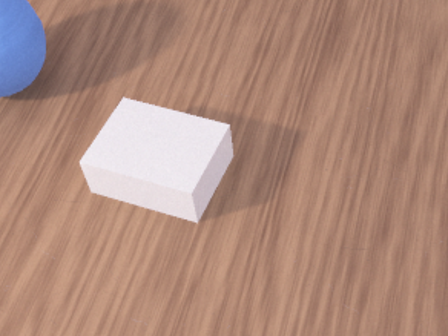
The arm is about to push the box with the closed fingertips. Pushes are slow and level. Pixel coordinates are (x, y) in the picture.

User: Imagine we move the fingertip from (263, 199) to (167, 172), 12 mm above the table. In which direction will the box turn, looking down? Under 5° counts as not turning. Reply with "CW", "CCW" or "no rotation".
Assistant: CW
